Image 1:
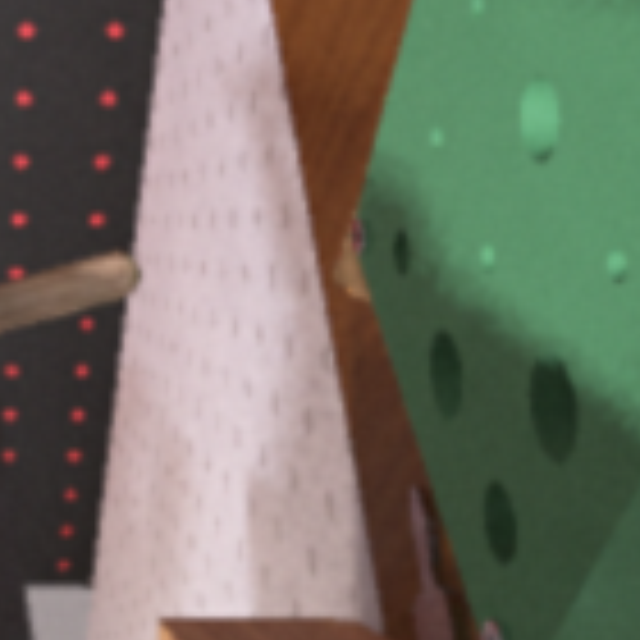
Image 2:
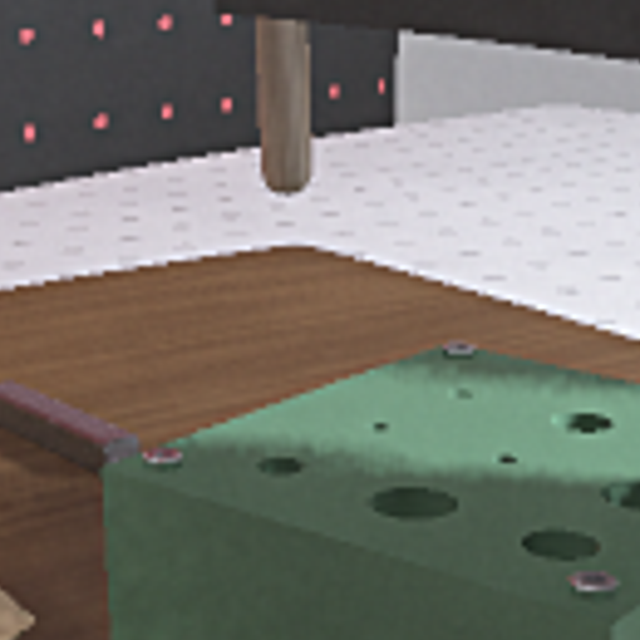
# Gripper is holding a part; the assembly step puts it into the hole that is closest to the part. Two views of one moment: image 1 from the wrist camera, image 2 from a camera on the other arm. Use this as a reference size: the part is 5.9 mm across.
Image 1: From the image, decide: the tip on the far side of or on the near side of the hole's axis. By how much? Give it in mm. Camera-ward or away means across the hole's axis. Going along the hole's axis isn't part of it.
0.6 mm to the near side
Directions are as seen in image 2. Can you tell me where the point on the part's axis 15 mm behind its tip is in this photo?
(283, 74)
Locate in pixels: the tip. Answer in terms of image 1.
(139, 268)
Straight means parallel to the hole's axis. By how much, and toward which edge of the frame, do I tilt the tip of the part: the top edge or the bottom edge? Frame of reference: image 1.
16° toward the bottom edge
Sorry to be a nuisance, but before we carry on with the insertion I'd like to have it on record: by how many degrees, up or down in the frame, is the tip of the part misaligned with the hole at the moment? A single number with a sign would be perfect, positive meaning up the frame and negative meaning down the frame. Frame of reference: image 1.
+16°
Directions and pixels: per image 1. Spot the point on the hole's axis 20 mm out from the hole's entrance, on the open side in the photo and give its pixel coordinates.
(251, 252)
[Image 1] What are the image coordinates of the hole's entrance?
(401, 253)
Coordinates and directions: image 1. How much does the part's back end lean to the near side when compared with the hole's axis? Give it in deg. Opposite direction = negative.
-4
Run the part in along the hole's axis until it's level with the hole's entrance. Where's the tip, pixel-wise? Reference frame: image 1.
(403, 269)
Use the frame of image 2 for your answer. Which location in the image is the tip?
(287, 192)
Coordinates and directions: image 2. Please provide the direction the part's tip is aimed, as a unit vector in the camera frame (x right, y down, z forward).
[0.01, 0.77, 0.64]
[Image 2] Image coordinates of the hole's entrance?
(281, 466)
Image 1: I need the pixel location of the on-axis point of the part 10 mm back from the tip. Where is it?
(67, 289)
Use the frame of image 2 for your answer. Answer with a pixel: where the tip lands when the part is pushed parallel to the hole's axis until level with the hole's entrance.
(288, 471)
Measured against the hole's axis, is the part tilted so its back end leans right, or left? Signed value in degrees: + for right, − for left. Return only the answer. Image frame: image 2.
-2
